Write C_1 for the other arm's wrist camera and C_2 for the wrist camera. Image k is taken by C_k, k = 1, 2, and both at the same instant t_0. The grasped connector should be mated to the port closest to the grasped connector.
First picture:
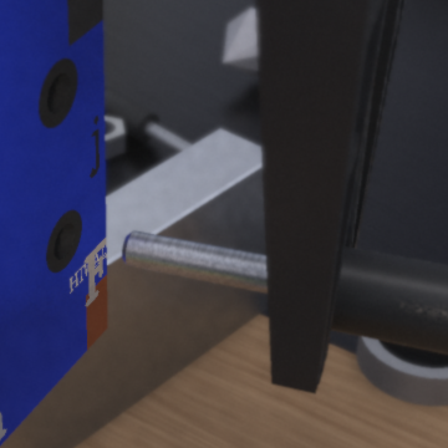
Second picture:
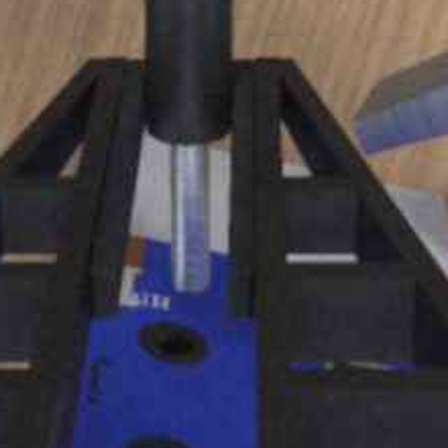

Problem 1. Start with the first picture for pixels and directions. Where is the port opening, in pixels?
[64, 241]
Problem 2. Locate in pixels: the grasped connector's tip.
[125, 247]
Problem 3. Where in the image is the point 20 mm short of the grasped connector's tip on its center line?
[309, 282]
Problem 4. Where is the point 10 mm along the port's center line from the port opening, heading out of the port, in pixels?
[139, 268]
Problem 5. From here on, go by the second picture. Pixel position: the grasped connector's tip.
[190, 287]
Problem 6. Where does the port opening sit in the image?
[173, 343]
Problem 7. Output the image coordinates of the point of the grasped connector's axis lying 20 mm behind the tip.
[189, 108]
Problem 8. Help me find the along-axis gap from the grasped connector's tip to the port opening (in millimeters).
8.4
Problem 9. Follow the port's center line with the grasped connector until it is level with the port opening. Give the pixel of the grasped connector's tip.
[174, 357]
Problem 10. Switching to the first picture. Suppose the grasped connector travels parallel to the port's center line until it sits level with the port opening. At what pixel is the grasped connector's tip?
[62, 224]
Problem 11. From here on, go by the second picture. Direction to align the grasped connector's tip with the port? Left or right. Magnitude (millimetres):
0.5 mm left
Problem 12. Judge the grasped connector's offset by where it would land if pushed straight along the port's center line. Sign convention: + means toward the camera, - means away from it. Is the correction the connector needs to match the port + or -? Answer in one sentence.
The correction is -.
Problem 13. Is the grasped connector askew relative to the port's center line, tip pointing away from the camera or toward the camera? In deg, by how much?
1.2 degrees away
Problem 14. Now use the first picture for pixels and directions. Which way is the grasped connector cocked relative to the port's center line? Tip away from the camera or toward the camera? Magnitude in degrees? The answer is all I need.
9.1 degrees toward
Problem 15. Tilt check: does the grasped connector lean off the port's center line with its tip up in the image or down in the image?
down
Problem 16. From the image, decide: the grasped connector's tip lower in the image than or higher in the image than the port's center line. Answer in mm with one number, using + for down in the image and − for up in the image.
-1.8
